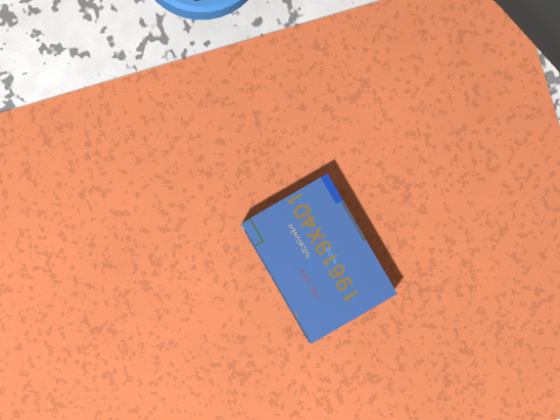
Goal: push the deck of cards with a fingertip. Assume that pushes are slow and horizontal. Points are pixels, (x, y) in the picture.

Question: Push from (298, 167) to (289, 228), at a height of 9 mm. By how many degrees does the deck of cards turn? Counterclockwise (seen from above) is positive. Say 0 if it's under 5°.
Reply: 13
